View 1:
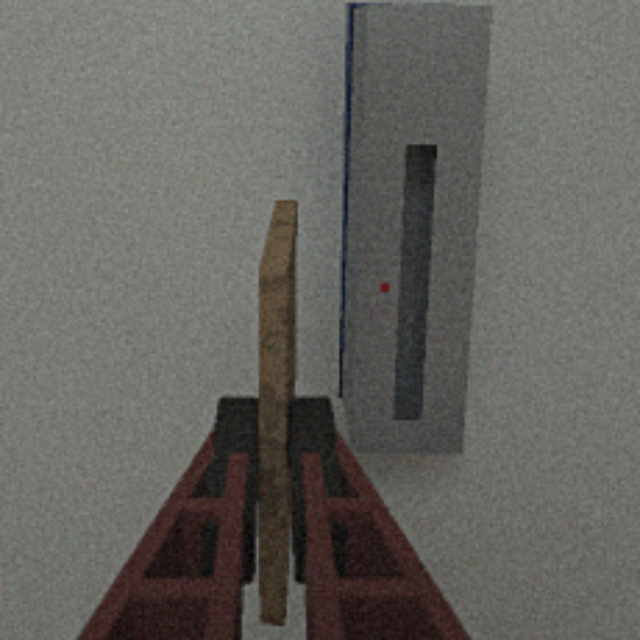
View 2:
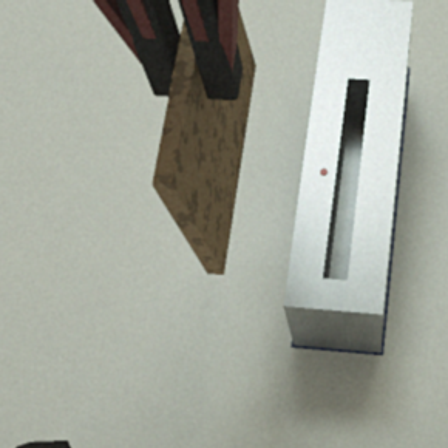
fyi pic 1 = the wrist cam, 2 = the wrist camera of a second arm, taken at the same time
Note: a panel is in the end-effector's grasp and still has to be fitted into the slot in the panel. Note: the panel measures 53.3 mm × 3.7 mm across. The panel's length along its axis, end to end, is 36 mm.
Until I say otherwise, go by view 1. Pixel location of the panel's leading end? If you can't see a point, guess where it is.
(285, 343)

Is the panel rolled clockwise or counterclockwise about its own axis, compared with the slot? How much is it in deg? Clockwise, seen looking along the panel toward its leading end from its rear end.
counterclockwise, 1°

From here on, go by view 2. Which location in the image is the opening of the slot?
(347, 174)

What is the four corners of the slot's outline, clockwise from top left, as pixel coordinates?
(347, 77), (370, 79), (347, 280), (322, 278)

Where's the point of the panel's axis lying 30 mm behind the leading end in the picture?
(195, 75)

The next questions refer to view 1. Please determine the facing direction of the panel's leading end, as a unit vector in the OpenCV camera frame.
[0.06, -0.23, 0.97]

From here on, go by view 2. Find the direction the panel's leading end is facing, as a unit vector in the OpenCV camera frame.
[0.10, 0.30, 0.95]

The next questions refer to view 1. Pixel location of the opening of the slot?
(414, 287)

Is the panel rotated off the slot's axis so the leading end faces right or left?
right

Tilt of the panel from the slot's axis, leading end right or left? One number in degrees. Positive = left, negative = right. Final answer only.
-4

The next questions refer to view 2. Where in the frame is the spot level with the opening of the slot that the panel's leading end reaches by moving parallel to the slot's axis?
(240, 192)

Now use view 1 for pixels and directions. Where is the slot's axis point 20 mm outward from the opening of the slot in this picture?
(435, 327)

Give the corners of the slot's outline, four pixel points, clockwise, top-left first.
(405, 144), (436, 144), (421, 420), (392, 419)

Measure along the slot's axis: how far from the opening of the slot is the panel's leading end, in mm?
11.0 mm

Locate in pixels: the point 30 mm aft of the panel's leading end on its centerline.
(275, 434)

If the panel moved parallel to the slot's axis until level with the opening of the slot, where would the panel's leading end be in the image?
(285, 320)

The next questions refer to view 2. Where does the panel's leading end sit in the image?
(233, 165)

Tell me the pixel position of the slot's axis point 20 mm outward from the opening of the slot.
(345, 120)
